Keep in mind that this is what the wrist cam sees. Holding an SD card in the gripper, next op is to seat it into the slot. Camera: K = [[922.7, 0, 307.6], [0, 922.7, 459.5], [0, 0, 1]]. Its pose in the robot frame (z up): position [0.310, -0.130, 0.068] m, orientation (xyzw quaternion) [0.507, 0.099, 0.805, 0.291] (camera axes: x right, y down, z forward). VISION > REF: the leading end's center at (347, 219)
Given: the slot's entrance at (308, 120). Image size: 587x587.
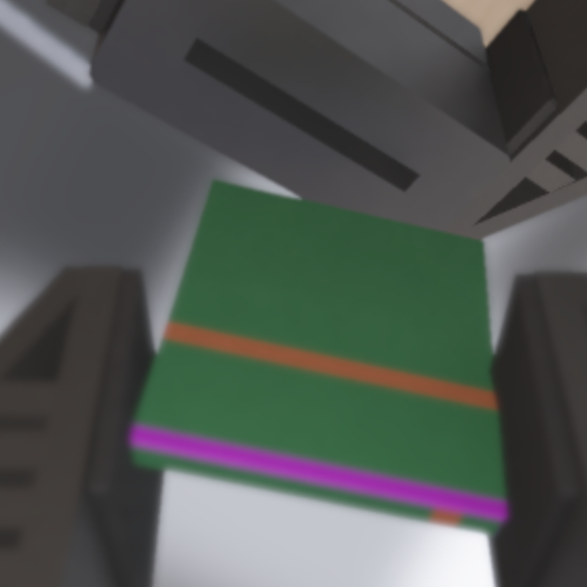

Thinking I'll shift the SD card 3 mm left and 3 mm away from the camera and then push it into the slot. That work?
No. That move goes the wrong way. Tilt the SD card's tail end 5 degrees right and 8 degrees away from the camera, pivoting on its leading end. Twist it 23 degrees clockwise, as seen from its tail end. Move the SD card 3 mm left and 3 mm towards the camera. Then push it straight in.
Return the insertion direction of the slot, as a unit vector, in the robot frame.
[0.82, 0.57, -0.10]
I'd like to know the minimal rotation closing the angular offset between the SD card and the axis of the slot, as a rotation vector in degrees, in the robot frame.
[-5, 8, 3]
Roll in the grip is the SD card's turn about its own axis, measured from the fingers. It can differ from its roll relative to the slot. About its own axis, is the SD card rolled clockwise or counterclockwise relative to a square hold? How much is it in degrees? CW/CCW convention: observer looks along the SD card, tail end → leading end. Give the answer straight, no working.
clockwise, 10 degrees
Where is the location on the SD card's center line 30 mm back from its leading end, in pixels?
(320, 468)
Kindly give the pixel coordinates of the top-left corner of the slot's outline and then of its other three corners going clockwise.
(196, 37), (420, 175), (404, 192), (183, 59)
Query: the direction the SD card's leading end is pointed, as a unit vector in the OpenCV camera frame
[0.09, -0.71, 0.69]
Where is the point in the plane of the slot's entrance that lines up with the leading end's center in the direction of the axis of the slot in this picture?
(344, 149)
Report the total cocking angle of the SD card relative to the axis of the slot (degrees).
10 degrees
